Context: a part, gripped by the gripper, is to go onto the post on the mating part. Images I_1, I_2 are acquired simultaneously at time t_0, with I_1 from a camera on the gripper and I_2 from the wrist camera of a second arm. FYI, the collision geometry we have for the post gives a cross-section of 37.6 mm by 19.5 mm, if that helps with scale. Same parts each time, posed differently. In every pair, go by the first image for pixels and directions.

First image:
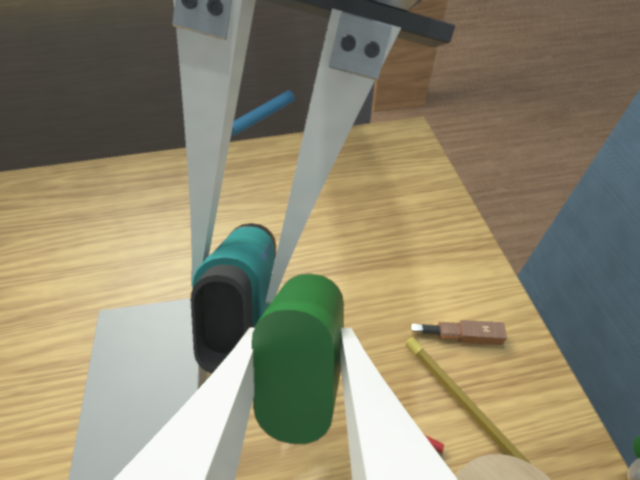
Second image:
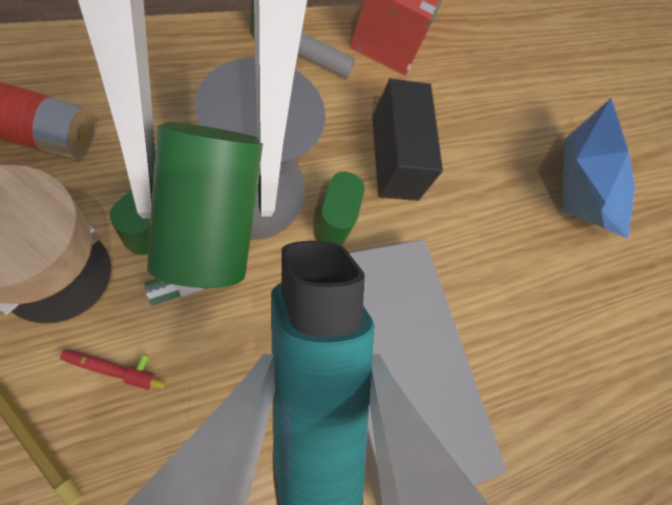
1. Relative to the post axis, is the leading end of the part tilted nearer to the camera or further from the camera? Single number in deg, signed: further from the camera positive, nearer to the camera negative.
-3
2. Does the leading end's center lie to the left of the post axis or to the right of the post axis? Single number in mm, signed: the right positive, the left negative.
+31.3
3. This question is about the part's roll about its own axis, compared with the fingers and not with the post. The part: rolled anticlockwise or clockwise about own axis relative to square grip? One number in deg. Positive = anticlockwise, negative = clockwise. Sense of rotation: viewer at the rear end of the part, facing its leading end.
0
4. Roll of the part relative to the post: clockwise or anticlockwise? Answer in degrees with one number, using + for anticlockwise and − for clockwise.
0

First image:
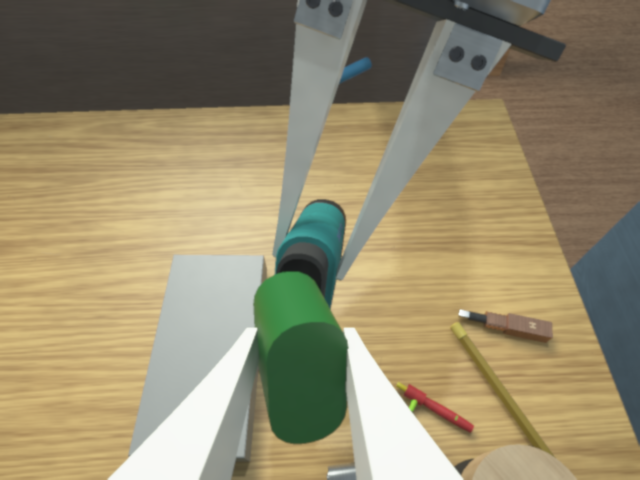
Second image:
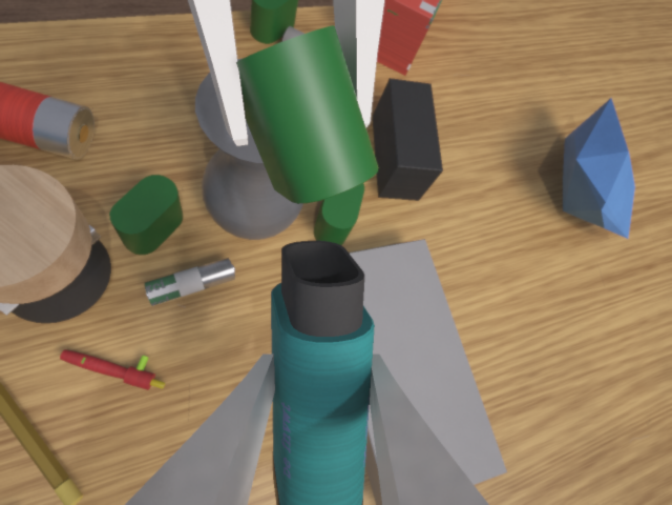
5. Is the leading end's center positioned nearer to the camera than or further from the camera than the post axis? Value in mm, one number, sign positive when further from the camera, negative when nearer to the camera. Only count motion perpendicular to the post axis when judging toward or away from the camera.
0.0
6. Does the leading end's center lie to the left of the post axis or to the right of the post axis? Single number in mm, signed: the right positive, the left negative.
0.0
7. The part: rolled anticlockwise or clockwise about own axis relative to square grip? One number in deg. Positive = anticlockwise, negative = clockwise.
0
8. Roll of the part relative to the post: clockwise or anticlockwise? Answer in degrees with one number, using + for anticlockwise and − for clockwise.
+6

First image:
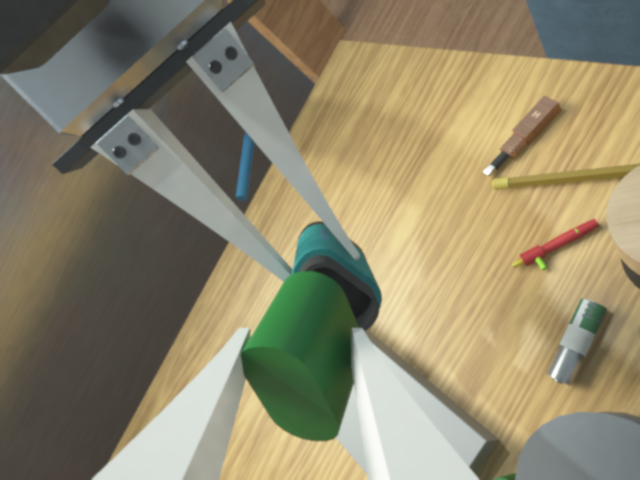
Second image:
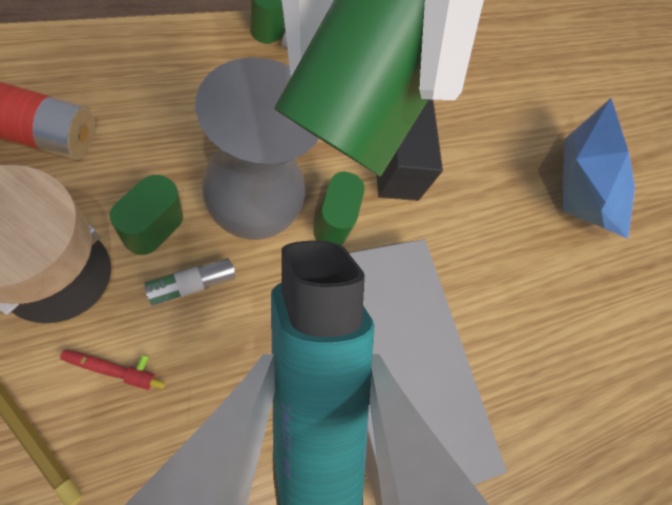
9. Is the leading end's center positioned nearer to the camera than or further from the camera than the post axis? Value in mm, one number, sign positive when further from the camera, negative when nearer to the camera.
-5.1
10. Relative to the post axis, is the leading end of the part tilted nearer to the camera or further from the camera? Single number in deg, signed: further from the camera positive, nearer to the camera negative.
-22
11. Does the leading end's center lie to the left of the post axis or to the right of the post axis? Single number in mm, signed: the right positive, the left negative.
-6.3
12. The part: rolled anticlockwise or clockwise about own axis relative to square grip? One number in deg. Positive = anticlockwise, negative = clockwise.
+22
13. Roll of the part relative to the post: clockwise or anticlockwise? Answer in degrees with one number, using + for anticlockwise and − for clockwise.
-35

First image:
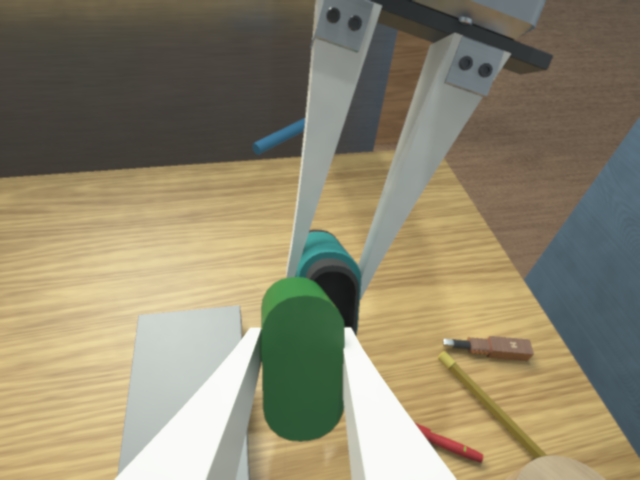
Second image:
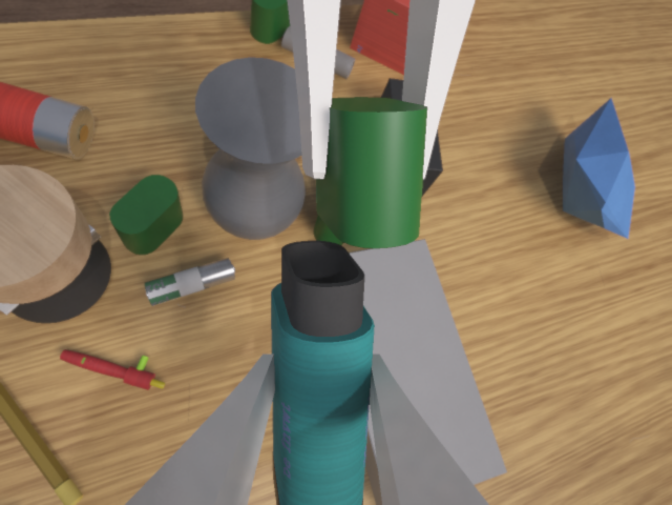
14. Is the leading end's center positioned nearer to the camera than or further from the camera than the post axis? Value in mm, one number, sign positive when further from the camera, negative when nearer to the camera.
+1.5
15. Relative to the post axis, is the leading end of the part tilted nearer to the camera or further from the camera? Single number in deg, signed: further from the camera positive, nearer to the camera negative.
+3
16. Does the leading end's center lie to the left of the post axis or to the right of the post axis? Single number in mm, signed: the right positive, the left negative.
-14.5
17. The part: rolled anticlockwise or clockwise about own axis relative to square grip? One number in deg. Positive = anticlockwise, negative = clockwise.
+1
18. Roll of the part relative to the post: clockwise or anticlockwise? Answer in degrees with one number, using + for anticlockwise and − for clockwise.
+3

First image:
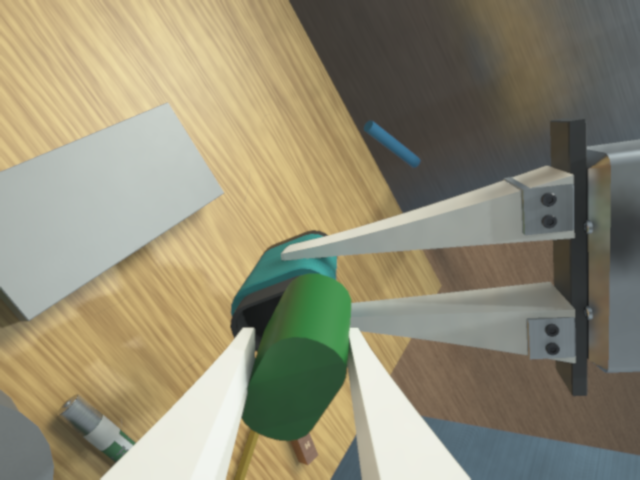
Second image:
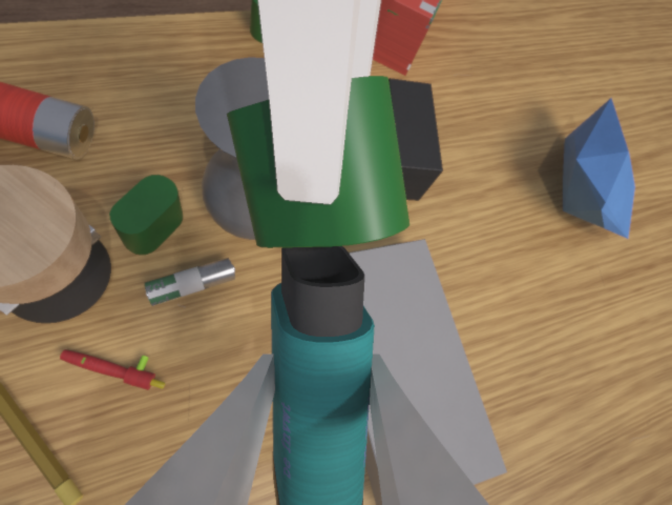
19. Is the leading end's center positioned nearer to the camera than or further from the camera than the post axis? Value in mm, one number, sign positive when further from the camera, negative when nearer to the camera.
-7.1
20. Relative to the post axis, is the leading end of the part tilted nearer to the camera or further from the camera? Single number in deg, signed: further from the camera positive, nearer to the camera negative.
-14
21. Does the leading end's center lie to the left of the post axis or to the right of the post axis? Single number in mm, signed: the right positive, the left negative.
+10.0
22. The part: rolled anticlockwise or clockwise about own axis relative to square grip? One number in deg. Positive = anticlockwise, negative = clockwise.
-24
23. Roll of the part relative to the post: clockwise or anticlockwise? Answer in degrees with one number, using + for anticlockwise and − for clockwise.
+42
